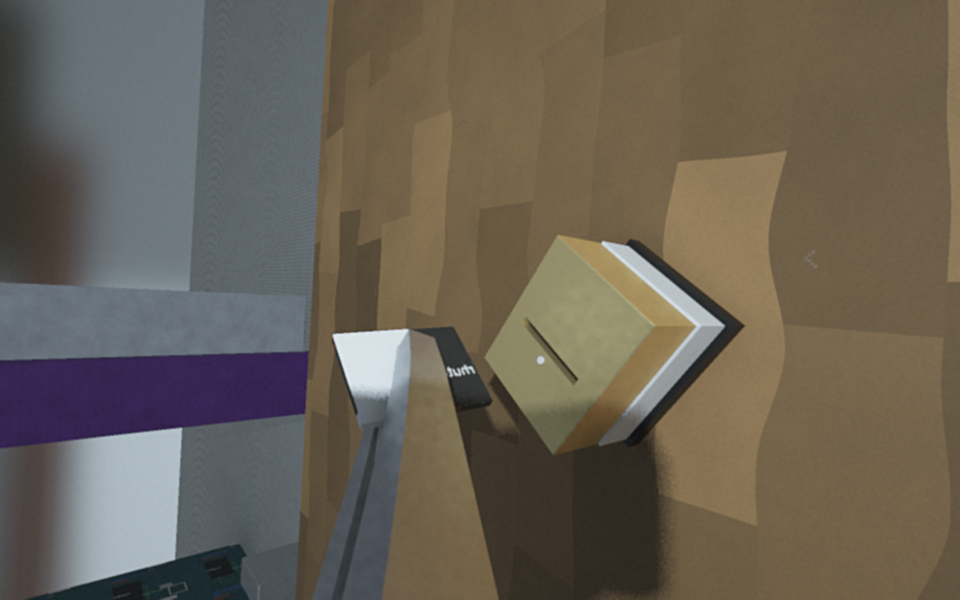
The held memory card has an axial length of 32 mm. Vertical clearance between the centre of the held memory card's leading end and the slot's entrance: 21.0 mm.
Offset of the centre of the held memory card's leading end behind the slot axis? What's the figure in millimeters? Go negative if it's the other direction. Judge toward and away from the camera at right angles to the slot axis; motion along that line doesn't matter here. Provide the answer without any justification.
7
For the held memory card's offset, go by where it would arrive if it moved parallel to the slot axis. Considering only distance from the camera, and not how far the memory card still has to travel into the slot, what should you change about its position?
Move it closer to the camera
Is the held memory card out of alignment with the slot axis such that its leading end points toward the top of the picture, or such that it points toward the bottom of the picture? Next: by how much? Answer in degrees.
up, 3°
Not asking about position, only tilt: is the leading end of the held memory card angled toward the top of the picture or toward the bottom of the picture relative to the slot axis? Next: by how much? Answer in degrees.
up, 3°
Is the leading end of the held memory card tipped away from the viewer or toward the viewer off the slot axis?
toward
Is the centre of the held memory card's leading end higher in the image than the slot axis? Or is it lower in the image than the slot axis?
lower
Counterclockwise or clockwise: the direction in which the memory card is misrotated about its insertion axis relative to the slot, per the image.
clockwise
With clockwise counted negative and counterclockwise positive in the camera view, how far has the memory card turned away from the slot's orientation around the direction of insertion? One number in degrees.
-5°
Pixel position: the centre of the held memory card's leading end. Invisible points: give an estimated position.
[471, 363]
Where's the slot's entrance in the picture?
[548, 349]
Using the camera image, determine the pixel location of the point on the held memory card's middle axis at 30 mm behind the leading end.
[354, 378]
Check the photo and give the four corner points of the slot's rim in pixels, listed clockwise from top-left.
[525, 316], [578, 379], [573, 385], [521, 323]
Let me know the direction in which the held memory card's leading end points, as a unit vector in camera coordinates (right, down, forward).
[0.83, -0.03, 0.56]
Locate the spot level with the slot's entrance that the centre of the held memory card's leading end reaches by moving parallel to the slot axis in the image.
[529, 360]
